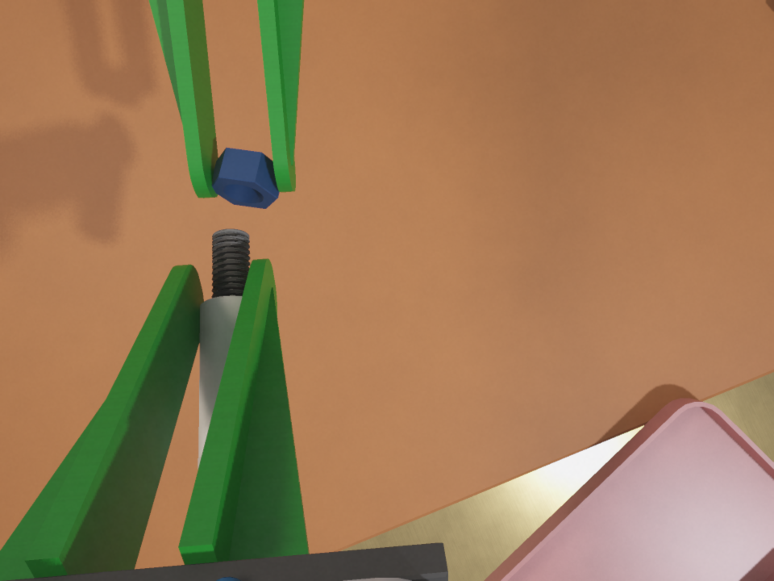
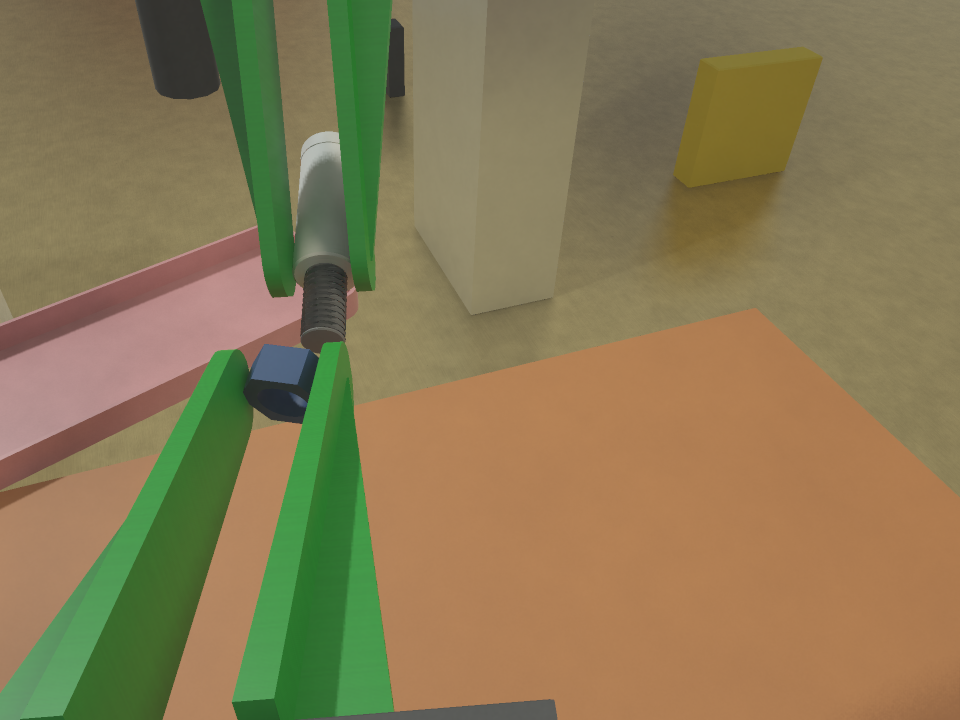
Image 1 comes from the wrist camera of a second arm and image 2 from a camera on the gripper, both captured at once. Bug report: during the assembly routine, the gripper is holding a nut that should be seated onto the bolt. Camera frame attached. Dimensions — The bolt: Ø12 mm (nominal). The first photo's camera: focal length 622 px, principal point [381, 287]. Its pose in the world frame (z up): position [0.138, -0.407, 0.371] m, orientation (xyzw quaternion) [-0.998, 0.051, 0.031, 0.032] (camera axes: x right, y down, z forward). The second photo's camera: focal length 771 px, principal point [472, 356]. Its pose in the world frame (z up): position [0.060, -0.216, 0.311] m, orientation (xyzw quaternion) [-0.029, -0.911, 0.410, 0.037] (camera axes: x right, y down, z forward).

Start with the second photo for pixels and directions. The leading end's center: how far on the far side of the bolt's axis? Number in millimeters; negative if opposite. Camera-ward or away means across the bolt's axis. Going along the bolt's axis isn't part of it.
-4.2
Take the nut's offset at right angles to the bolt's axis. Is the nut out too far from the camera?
No
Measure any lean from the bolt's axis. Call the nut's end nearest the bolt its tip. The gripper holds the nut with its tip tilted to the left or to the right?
The tip is tilted to the right.
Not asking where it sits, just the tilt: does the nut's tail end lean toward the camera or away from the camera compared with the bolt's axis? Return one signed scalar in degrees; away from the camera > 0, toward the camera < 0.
3
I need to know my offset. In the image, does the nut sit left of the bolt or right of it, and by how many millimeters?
Left of it, 6.3 mm
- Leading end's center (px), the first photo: [243, 194]
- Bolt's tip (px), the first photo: [231, 235]
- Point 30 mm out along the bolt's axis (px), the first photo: [230, 151]
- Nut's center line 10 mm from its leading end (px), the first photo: [250, 166]
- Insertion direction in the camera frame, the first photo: [0.08, 0.95, -0.31]
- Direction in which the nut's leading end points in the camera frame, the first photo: [-0.15, 0.94, -0.30]
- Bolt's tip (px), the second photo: [322, 342]
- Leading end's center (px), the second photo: [295, 368]
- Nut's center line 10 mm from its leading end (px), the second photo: [283, 402]
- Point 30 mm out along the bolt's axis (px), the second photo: [317, 443]
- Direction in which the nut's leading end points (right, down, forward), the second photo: [0.16, -0.82, 0.55]
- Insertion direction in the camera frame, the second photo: [-0.07, -0.82, 0.56]
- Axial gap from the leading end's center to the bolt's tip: 11.4 mm
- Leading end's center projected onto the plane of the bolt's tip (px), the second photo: [298, 331]
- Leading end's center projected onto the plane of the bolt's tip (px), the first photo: [243, 227]
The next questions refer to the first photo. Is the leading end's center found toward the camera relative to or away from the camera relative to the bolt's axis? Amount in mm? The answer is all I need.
Toward, 6.5 mm
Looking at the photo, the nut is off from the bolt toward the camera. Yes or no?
Yes
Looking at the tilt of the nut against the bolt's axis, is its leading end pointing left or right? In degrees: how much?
Left, 13°
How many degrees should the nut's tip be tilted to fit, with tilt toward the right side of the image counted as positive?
13°
